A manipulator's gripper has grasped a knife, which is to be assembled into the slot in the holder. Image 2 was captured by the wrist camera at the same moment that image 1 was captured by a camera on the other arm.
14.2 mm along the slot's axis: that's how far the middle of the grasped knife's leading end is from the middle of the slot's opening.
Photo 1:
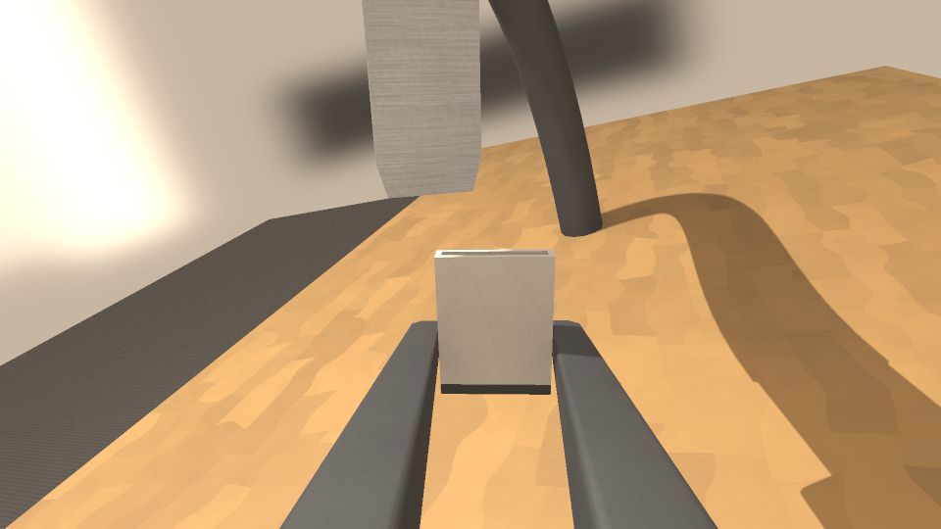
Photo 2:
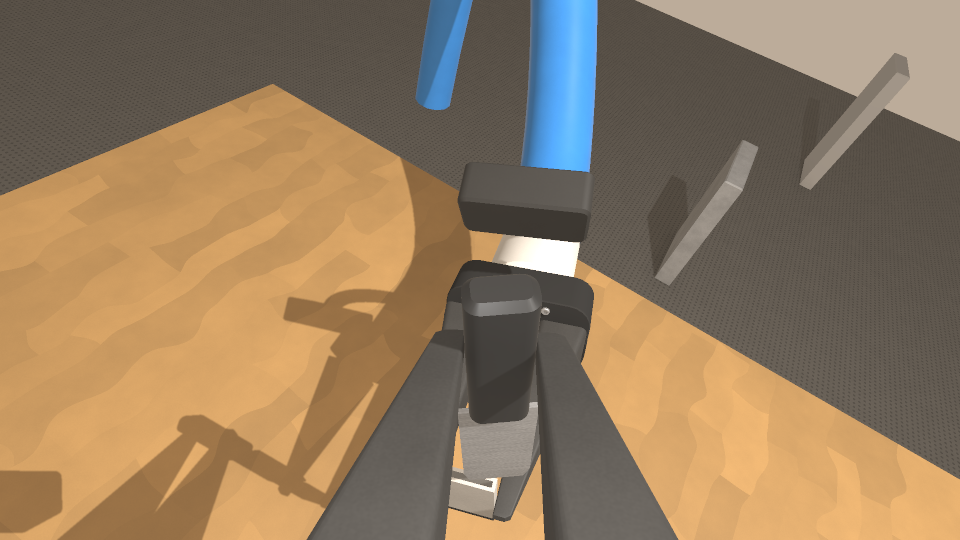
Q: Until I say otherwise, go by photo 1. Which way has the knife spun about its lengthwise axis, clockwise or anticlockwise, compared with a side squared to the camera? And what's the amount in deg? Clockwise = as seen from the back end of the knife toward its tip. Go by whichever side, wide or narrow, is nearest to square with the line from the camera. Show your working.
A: Across its tip, its midline runs from x=388, y=197 to x=472, y=190
Square to the camera, that would run from x=387, y=196 to x=474, y=192
So it's rolled about 13° anticlockwise
=> anticlockwise, 13 degrees
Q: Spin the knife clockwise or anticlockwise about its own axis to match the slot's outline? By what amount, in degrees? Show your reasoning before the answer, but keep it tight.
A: Across its tip, its midline runs from x=388, y=197 to x=472, y=190
Matched to the slot, that would run from x=388, y=194 to x=474, y=193
So it's rolled about 20° anticlockwise
=> clockwise, 20 degrees
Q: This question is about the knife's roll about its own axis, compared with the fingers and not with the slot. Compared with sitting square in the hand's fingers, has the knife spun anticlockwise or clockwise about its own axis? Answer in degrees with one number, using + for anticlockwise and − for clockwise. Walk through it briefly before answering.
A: Across its tip, its midline runs from x=388, y=197 to x=472, y=190
Square in the fingers, that would run from x=387, y=196 to x=474, y=191
So it's rolled about 8° anticlockwise
=> 8
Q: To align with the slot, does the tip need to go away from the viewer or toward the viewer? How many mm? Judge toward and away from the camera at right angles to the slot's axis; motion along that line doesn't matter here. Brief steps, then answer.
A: Photo 1: tip at x=431, y=194, slot at x=494, y=253
Photo 2: tip at x=496, y=476, slot at x=462, y=476
Let g be the gap along the axis, d the offset away from photo 1's camera, and s the offset to the right in photo 1
s ≈ -14.5 mm
In photo 1 it looks 14.0 mm out along the axis: 0.95 g + 0.31 d + 0.02 s = 14.0
In photo 2 it looks -1.7 mm out along the axis: 0.34 g - 0.89 d + 0.3 s = -1.7
Solving: g = 14.2 mm, d = 2.5 mm
=> toward, 2.5 mm
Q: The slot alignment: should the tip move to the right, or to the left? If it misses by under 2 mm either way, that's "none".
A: right
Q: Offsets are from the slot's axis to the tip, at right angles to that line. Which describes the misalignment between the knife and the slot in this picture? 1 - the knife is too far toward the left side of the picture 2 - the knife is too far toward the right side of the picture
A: 1
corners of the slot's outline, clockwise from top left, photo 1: x=442, y=251, x=547, y=250, x=548, y=254, x=441, y=255
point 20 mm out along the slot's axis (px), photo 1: x=493, y=169
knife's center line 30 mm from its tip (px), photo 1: x=424, y=55
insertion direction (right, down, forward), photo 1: [0.03, 0.94, 0.33]
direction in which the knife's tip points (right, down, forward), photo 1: [0.03, 0.94, 0.33]
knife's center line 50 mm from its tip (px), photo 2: x=497, y=417
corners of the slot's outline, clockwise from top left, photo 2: x=433, y=465, x=493, y=481, x=491, y=487, x=431, y=471
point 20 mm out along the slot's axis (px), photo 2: x=460, y=457
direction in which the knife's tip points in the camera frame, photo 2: [0.02, 0.67, 0.74]
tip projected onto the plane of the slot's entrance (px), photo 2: x=496, y=489
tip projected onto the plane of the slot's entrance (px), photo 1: x=434, y=251
